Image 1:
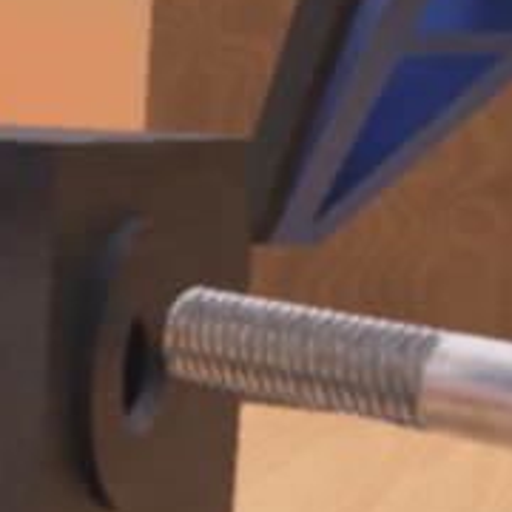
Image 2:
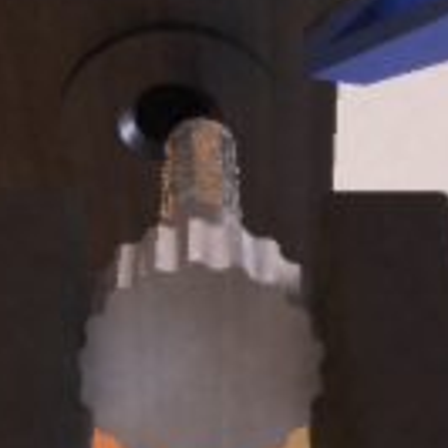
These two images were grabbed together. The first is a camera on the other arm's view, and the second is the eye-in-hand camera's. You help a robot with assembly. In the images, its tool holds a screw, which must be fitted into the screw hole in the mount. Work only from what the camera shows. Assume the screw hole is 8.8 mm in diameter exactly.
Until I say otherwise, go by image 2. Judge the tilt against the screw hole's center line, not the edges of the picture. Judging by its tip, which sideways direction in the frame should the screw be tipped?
Left

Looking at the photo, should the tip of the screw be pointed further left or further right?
It should be pointed further left.

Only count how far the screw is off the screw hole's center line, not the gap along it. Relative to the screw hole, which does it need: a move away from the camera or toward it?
toward

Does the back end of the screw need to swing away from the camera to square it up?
Yes

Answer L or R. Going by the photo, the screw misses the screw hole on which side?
R

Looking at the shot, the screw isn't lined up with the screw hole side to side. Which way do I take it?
Left

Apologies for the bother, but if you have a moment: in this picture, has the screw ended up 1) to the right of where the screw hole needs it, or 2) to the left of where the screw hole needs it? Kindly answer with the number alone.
1
